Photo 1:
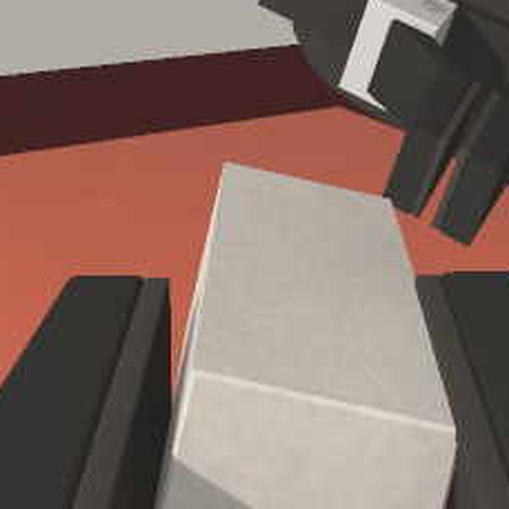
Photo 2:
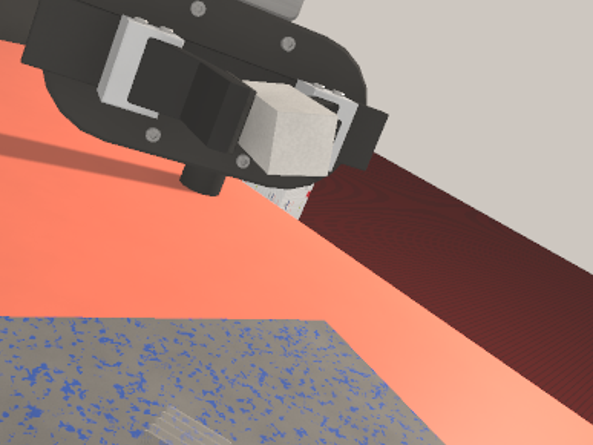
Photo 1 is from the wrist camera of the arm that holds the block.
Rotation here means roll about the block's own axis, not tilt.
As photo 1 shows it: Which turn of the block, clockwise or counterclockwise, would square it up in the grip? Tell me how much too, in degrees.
counterclockwise, 14°

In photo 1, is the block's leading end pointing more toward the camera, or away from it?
away
